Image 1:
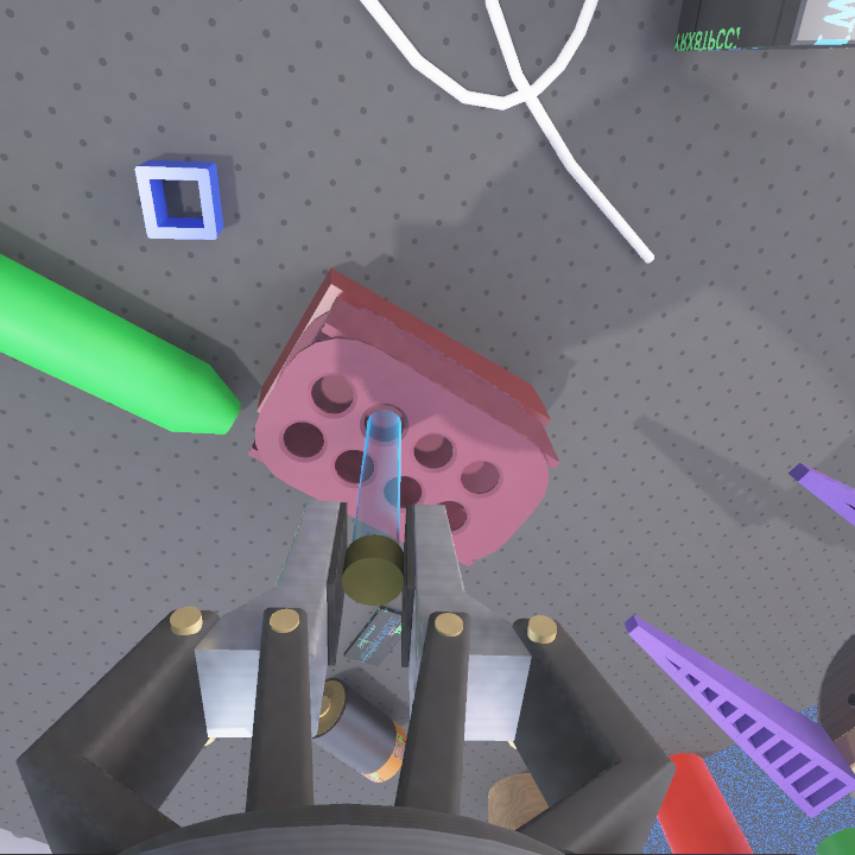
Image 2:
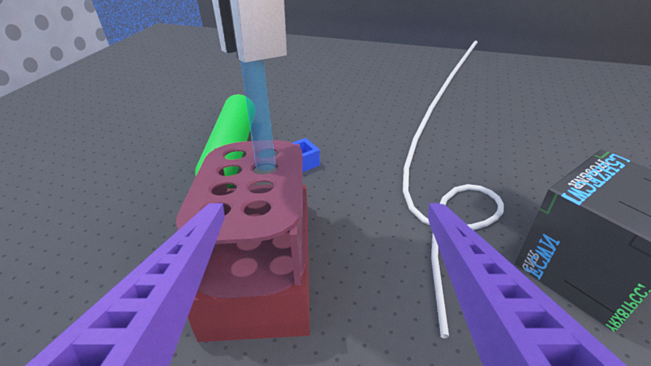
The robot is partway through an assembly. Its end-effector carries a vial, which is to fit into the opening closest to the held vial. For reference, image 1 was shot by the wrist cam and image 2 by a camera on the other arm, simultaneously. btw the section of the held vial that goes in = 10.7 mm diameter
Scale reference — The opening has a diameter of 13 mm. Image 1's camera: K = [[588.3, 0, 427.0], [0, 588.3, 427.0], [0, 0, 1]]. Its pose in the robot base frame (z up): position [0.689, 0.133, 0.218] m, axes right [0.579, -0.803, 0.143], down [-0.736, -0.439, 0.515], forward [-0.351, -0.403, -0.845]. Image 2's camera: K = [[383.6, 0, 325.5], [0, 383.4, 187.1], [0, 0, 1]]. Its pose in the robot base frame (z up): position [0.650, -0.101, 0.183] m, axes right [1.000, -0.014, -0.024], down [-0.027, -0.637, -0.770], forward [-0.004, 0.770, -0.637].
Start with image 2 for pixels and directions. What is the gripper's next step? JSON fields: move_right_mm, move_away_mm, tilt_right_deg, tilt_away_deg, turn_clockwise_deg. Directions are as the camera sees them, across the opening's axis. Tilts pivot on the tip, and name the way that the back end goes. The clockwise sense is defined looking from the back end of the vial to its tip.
{"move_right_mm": -0.8, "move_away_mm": -0.3, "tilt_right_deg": 0, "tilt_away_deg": 0, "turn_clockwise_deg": 0}
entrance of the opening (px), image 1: (384, 425)
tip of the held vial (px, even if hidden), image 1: (384, 423)
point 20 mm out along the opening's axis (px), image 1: (382, 456)
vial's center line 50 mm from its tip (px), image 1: (377, 516)
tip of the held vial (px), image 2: (265, 166)
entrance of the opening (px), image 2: (264, 167)
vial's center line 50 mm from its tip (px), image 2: (254, 75)
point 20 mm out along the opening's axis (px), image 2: (260, 133)
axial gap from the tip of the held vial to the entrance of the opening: 0.2 mm
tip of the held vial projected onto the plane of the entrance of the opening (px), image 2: (265, 166)
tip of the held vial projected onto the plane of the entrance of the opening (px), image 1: (384, 423)
